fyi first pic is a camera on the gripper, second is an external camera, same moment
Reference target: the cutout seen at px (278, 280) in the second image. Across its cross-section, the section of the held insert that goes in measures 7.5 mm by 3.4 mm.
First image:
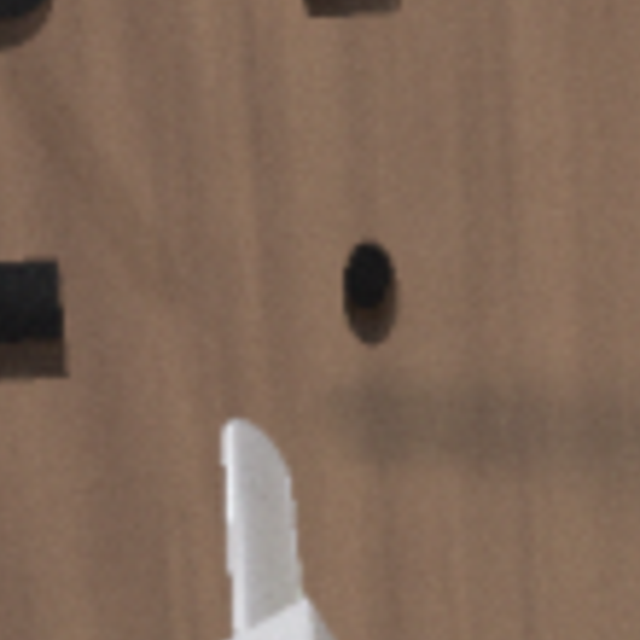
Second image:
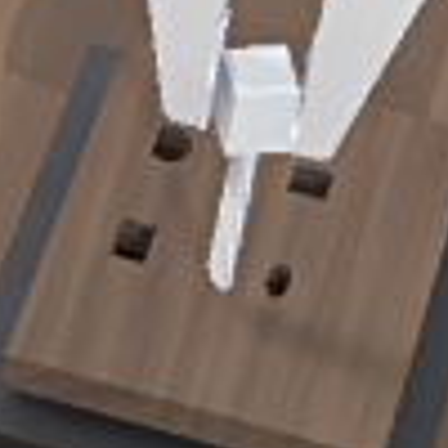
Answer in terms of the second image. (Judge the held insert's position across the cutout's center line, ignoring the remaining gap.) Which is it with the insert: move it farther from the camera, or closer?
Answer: Move it farther from the camera, 8 mm.
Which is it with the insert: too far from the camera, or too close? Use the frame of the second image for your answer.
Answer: Too close to the camera, 8 mm.
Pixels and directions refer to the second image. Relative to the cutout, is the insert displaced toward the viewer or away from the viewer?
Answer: Toward the viewer
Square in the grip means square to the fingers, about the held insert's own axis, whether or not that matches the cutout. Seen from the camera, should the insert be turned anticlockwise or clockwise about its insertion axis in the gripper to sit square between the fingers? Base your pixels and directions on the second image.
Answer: Clockwise
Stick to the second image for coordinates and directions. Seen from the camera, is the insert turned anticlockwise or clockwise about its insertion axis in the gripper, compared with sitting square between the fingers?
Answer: Anticlockwise
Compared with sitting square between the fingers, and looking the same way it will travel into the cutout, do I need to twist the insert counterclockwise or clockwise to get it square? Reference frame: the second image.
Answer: clockwise
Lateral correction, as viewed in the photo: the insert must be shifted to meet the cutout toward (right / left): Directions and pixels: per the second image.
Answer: Right
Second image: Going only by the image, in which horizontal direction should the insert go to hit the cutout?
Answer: Rightward
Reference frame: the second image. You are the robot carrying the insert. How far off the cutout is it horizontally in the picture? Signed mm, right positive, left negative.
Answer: -10 mm
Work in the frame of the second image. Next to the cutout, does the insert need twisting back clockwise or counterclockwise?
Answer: clockwise
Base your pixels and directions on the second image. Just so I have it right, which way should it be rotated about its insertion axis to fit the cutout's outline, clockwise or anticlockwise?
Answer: Clockwise
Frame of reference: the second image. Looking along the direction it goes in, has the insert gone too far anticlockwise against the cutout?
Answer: Yes
